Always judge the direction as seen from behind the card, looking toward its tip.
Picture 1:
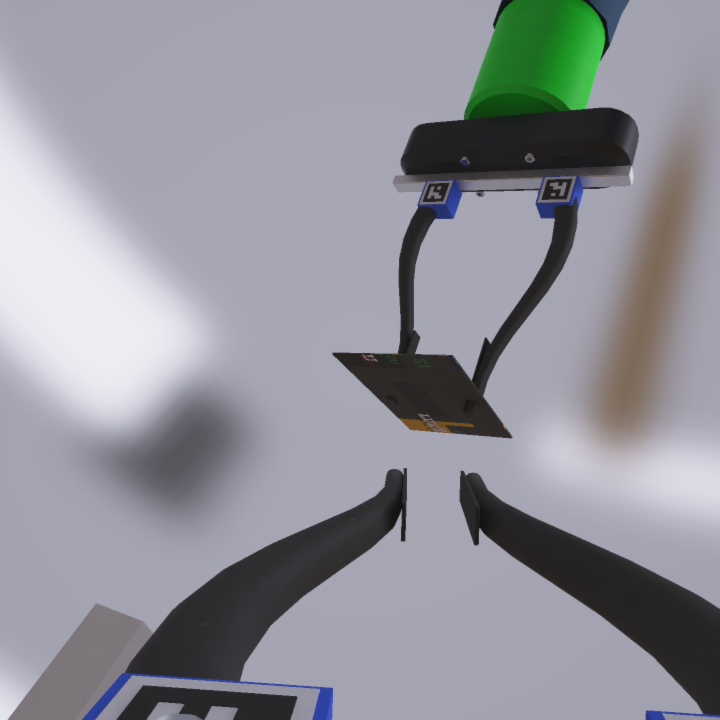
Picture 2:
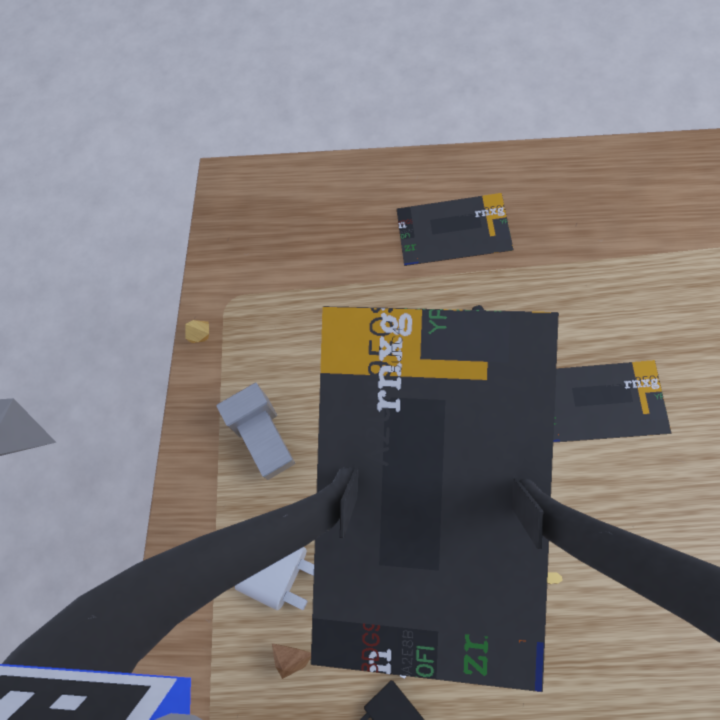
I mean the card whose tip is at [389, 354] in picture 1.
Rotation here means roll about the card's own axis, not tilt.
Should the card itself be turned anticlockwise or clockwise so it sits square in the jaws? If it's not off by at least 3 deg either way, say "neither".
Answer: Anticlockwise

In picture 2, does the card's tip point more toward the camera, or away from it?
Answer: Away
